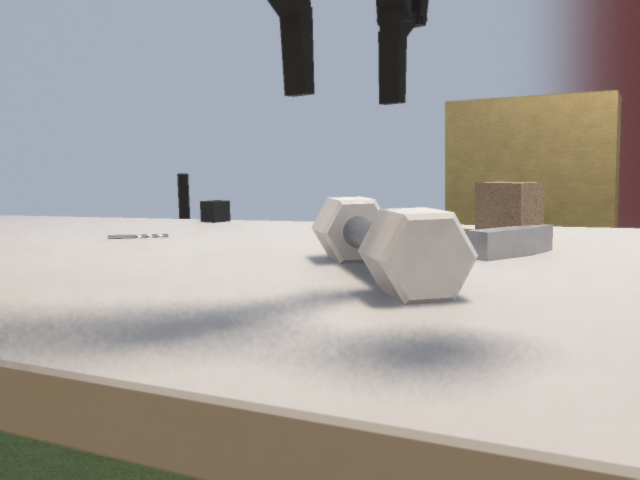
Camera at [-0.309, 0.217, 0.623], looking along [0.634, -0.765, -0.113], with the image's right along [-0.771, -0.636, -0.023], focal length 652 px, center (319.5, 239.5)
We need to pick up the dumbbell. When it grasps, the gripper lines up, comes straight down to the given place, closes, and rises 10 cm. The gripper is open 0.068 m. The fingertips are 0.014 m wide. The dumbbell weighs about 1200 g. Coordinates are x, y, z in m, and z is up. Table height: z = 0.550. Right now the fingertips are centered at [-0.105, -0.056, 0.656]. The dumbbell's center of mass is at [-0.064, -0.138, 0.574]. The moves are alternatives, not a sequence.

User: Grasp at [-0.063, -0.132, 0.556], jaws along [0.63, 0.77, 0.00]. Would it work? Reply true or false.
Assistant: true

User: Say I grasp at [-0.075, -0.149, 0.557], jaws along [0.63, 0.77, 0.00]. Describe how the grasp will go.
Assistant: It's held firmly, and lifts cleanly.

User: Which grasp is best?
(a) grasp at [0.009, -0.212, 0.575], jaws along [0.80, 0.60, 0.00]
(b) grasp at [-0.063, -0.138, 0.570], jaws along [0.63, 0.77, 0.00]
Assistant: (b)

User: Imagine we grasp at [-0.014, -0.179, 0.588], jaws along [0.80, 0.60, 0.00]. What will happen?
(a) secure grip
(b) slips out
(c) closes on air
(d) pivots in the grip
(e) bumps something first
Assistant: b

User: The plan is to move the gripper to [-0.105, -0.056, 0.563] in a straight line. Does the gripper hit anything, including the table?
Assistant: Yes.

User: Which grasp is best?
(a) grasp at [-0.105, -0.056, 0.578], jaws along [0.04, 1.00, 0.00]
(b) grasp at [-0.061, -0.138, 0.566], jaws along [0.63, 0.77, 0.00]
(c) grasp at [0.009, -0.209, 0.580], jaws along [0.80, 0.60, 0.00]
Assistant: (b)
